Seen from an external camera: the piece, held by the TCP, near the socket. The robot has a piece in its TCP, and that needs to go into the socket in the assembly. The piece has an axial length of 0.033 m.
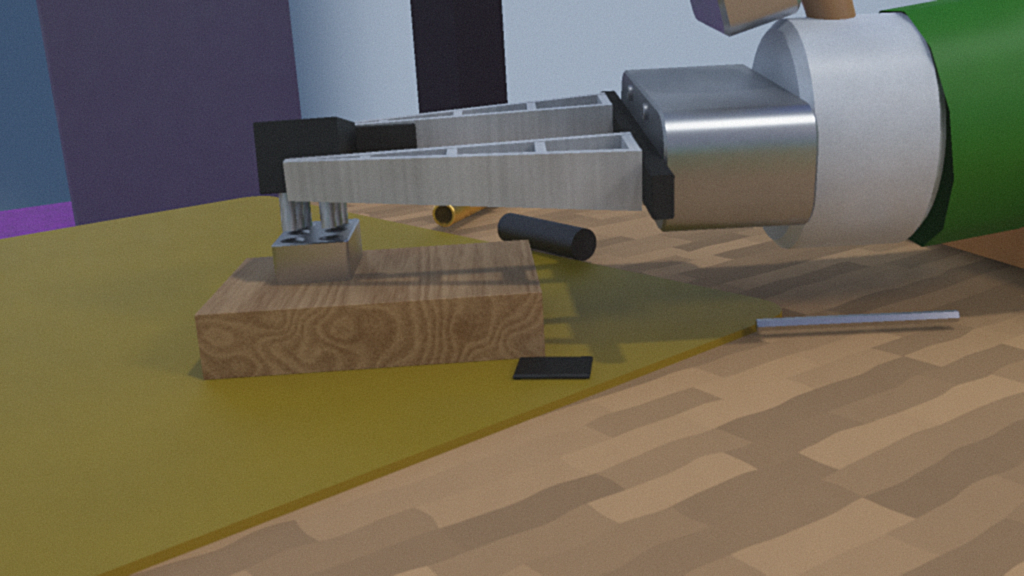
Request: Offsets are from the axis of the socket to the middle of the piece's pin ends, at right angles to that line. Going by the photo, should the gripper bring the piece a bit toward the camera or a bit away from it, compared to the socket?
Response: A bit away from the camera, 4.8 mm.
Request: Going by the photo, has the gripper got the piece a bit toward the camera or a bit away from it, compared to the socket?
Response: A bit toward the camera, 4.8 mm.
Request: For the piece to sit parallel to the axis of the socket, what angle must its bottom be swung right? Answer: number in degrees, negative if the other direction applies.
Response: +1
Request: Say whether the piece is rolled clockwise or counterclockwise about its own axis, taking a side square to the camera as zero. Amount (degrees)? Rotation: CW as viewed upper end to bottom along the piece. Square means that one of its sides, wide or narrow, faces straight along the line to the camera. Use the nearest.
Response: clockwise, 11°
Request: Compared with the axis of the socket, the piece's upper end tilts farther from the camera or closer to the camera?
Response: farther
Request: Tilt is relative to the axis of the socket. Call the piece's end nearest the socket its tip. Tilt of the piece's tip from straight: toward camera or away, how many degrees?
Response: Toward, 8°
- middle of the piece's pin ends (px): (316, 226)
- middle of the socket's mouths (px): (317, 231)
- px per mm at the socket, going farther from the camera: 0.6
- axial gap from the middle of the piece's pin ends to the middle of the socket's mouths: 2.3 mm
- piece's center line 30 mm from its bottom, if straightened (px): (306, 132)
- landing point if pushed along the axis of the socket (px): (317, 234)
